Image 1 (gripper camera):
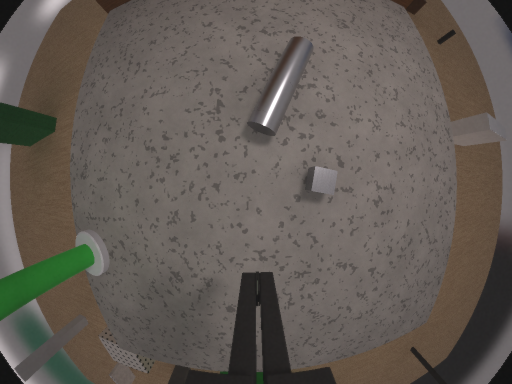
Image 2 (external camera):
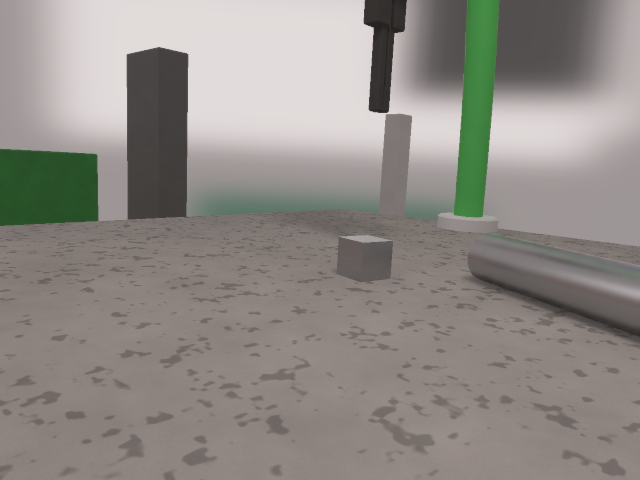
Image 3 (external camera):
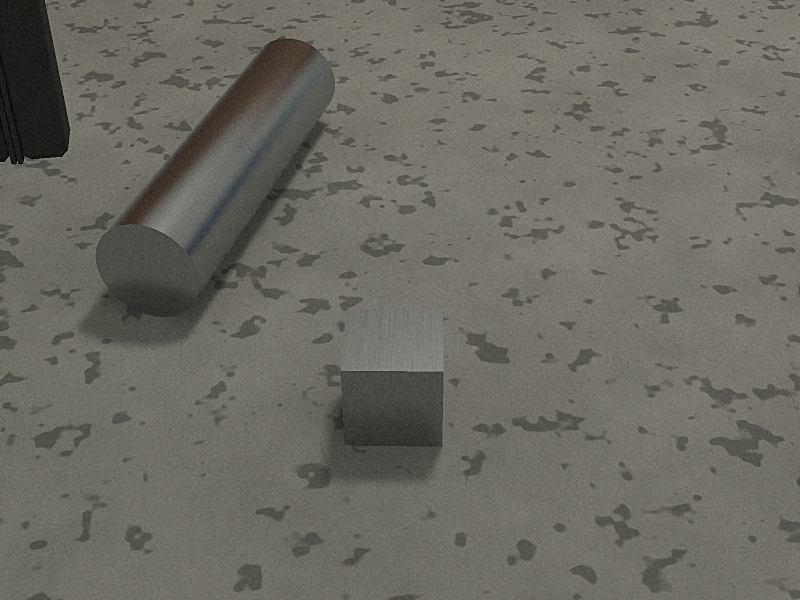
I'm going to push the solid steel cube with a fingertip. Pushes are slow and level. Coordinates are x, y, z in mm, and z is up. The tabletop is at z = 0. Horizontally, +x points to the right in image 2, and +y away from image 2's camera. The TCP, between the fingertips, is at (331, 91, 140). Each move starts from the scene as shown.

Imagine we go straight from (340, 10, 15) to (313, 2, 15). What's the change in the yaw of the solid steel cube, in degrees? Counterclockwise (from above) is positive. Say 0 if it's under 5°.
39

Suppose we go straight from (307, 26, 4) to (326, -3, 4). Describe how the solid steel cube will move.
It slides, and turns clockwise by about 30° (seen from above).

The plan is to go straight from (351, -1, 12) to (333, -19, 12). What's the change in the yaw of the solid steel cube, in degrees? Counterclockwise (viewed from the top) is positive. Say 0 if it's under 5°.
-29
